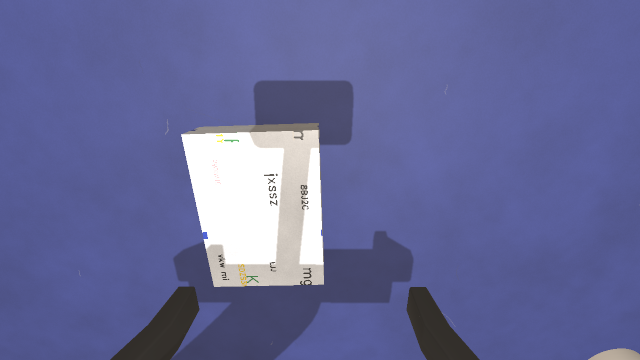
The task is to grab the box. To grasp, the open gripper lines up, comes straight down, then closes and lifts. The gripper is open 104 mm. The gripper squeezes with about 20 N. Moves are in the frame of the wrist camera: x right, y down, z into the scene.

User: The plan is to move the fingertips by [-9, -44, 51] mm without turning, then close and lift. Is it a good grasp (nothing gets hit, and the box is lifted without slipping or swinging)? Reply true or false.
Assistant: false
